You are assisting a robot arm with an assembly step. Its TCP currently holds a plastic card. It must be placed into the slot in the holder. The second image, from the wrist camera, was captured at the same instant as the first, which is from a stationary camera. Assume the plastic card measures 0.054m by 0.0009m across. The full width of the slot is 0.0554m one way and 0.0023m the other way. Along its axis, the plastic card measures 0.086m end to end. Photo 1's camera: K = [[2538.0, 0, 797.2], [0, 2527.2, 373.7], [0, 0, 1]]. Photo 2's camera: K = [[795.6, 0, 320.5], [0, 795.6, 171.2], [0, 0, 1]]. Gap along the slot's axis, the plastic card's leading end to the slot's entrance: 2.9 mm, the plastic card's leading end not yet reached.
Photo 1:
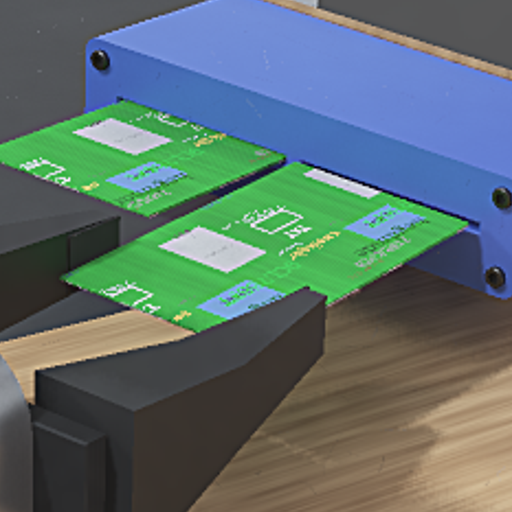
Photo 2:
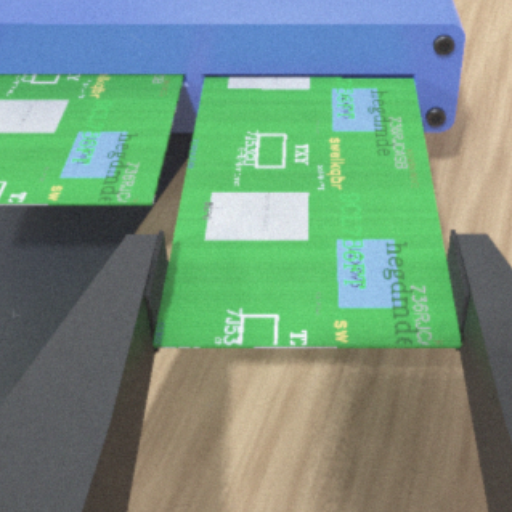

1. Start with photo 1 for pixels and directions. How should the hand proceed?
Tilt the plastic card's back end 2° toward the top of the picture and 2° to the near side, pivoting on its leading end. Move the plastic card 1.5 mm toward the bottom of the picture and 1.0 mm to the far side. Then guide it straight in.
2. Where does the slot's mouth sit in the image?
(388, 196)
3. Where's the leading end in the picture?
(381, 193)
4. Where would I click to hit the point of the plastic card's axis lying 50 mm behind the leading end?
(254, 260)
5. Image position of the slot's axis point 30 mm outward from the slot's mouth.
(315, 230)
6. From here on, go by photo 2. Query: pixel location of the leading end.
(309, 79)
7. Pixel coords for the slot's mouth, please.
(309, 79)
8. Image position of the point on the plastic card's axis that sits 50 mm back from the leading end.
(308, 209)
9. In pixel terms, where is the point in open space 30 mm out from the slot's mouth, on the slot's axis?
(310, 144)
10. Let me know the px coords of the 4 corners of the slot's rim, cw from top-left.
(204, 75), (414, 75), (414, 83), (204, 83)
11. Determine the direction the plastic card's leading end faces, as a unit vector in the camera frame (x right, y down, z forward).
[-0.01, -0.64, 0.77]
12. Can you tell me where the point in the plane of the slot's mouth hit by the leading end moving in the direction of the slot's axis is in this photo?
(309, 73)
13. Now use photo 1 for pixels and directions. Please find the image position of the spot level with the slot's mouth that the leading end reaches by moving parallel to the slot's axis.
(388, 190)
